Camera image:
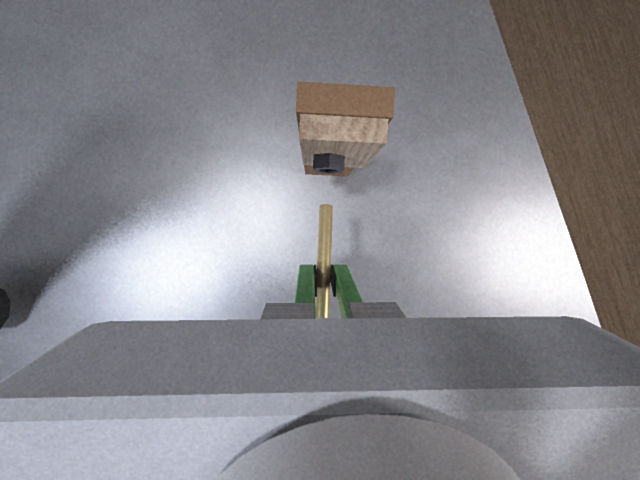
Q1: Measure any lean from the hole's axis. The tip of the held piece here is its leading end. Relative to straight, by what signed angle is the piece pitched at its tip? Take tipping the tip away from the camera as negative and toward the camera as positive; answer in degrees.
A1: -15.8°
